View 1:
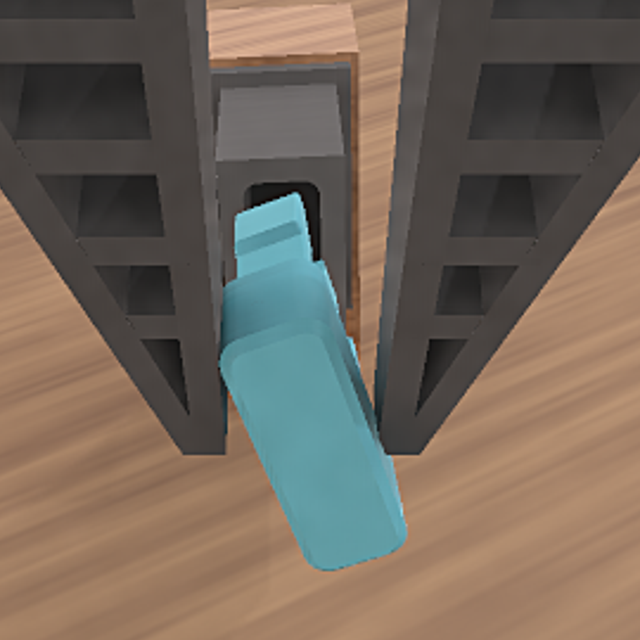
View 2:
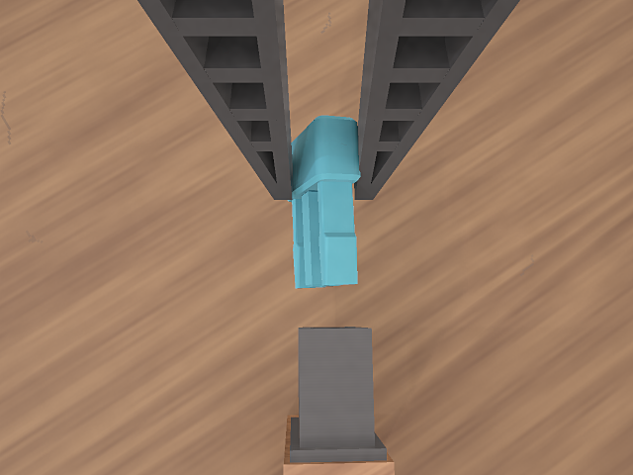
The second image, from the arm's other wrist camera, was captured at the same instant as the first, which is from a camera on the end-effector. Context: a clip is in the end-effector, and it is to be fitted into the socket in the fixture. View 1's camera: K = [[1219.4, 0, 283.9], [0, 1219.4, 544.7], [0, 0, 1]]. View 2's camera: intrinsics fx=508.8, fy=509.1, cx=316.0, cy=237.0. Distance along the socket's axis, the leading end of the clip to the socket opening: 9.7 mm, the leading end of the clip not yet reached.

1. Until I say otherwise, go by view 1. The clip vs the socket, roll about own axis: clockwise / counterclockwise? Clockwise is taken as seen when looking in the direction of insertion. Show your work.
Across its tip, its midline runs from (267, 297) to (328, 275)
Matched to the socket, that would run from (265, 288) to (330, 284)
So it's rolled about 17° counterclockwise
Answer: counterclockwise
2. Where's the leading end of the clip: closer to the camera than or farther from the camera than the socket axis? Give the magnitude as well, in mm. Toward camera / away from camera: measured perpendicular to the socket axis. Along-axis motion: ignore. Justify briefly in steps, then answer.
View 1: tip at (298, 286), socket at (285, 279)
View 2: tip at (324, 286), socket at (330, 327)
Let g be the gap along the axis, d the offset away from view 1's camera, and s the offset to the right in view 1
s ≈ 1.5 mm
In view 1 it looks 0.9 mm out along the axis: 0.47 g + 0.88 d - 0.01 s = 0.9
In view 2 it looks 9.6 mm out along the axis: 1.0 g + 0.01 d = 9.6
Solving: g = 9.6 mm, d = -4.1 mm
Answer: closer, 4.1 mm
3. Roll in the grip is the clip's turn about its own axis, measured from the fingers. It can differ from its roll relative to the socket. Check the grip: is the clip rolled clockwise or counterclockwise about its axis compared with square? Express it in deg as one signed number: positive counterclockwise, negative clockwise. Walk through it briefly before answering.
Across its tip, its midline runs from (267, 297) to (328, 275)
Square in the fingers, that would run from (265, 287) to (330, 286)
So it's rolled about 20° counterclockwise
Answer: 20
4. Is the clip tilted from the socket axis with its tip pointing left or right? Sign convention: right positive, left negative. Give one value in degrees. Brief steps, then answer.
Tip at (298, 286)
30 mm back along its center line: (314, 421)
If it were straight, that would be at (304, 432)
The difference has a component of 10.7 px right
At about 10.11 px/mm, that's 10.7 / 10.11 = 1.1 mm
Its back end leans asin(1.1 / 30) = 2° that way, so its tip points left
Answer: -2
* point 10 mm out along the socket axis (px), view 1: (286, 319)
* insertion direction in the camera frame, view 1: [-0.01, -0.65, 0.76]
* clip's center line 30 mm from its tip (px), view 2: (318, 162)
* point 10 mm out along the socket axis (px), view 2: (329, 286)
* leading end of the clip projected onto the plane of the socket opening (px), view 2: (324, 327)
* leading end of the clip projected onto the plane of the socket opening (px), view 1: (296, 249)
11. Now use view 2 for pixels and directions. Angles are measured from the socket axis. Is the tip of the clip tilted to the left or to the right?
The tip is tilted to the right.
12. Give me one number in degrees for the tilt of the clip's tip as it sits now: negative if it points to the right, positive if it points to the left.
-2°
